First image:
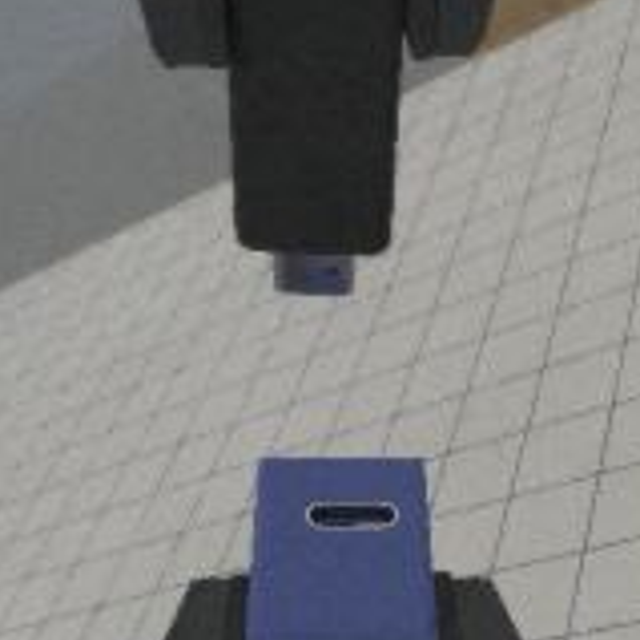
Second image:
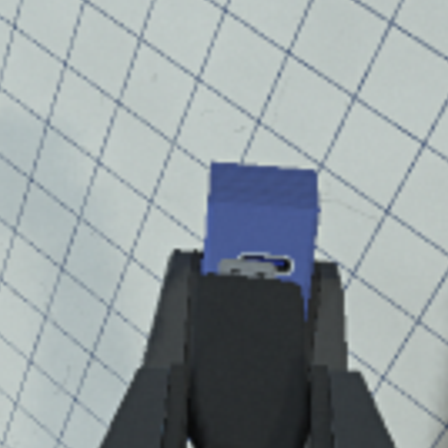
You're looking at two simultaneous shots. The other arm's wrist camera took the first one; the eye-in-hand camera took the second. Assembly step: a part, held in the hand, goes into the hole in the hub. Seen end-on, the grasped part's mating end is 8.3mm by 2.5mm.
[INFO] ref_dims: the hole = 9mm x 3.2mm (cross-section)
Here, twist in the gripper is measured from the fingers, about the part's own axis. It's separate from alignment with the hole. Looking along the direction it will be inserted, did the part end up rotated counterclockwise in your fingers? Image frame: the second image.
No
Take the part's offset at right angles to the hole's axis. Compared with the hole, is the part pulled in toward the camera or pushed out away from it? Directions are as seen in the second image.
Pulled in
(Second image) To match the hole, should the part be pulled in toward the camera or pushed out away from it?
Pushed out
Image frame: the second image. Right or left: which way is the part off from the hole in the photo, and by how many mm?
Left, 2.8 mm
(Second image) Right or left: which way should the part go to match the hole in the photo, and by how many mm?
Right, 2.8 mm
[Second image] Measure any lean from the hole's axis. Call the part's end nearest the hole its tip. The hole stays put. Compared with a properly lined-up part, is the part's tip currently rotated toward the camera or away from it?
The tip is rotated 6° toward the camera.
